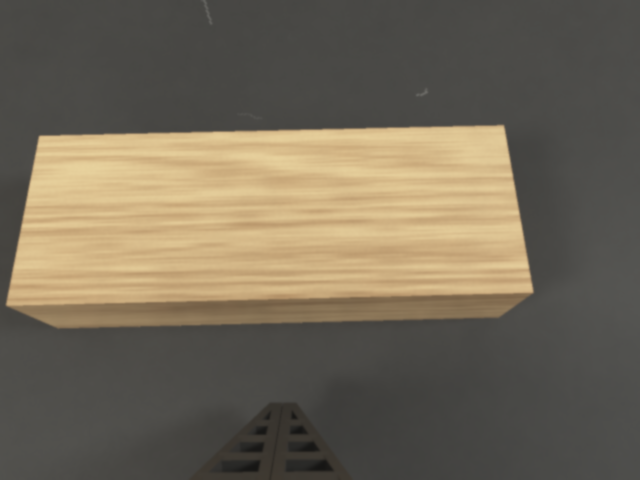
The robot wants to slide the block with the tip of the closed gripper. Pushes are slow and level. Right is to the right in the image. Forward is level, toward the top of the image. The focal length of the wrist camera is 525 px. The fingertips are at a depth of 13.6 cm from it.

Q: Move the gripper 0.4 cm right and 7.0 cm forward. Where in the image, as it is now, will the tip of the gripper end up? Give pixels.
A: (302, 176)

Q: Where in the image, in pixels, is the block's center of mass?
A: (275, 229)

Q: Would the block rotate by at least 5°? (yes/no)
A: yes
